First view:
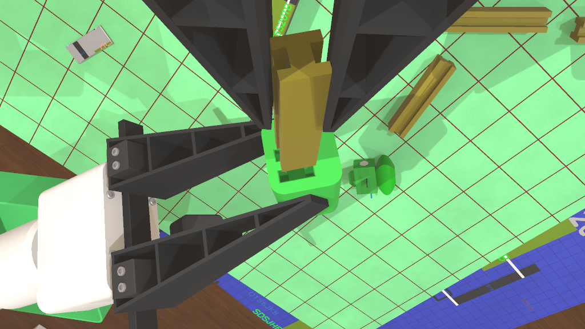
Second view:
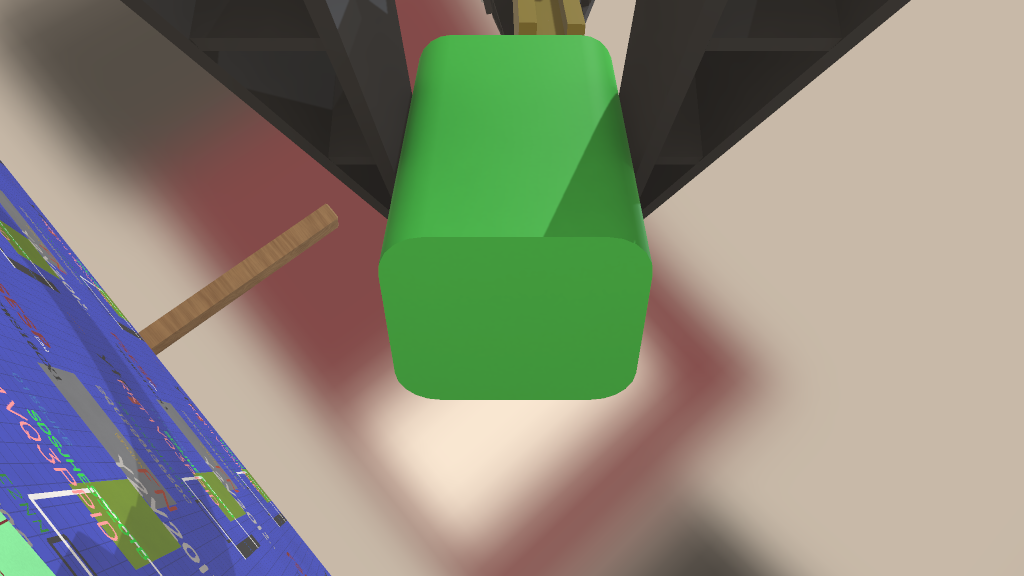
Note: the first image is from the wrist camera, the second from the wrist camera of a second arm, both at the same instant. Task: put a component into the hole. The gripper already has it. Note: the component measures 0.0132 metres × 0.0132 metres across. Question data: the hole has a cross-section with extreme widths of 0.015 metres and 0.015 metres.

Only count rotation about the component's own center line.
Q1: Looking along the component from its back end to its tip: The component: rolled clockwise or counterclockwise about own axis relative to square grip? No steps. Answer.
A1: counterclockwise
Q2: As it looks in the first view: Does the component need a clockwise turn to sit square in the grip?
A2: yes
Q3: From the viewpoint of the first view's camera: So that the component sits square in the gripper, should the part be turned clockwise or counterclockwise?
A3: clockwise
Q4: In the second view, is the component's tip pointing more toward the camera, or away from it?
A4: toward
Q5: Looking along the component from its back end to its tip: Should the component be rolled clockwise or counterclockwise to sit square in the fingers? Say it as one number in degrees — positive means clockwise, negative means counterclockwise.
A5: 15
